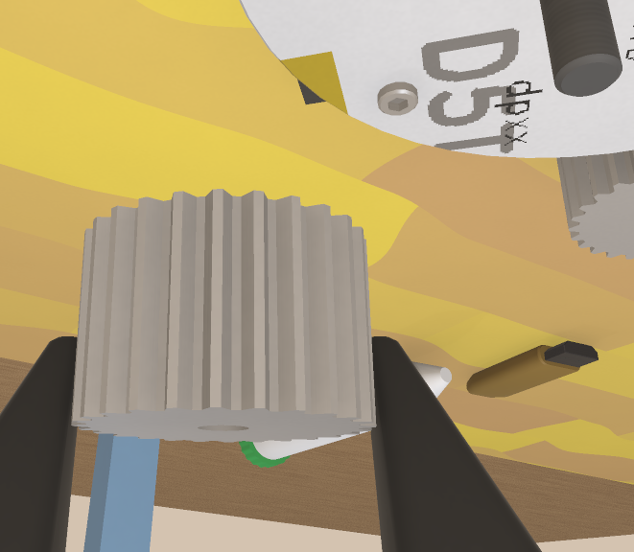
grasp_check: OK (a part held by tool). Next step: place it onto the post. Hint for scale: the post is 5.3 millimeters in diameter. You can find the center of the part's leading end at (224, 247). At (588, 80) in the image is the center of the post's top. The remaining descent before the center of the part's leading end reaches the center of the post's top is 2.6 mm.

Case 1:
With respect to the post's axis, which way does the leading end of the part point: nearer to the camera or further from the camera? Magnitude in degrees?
8° nearer
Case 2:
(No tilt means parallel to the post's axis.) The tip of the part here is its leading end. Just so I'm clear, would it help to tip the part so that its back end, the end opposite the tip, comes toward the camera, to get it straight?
Yes
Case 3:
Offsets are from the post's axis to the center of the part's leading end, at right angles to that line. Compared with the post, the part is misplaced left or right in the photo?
Left
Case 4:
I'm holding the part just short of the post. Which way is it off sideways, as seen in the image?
Left.
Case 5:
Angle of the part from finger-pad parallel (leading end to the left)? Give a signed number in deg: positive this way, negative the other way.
0
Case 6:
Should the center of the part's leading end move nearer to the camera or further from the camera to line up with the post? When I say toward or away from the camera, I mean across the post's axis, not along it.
nearer
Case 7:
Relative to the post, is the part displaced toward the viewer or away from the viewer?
Away from the viewer
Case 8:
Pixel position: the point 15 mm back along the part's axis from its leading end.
(223, 370)
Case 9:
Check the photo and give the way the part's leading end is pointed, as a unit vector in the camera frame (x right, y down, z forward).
[0.01, -0.95, 0.30]
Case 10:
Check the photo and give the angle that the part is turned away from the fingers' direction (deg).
14
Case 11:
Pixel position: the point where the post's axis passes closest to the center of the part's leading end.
(593, 104)
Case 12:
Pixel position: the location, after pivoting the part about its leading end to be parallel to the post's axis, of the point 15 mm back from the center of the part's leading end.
(217, 365)
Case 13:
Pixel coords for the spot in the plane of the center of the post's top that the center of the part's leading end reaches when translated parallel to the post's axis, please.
(226, 228)
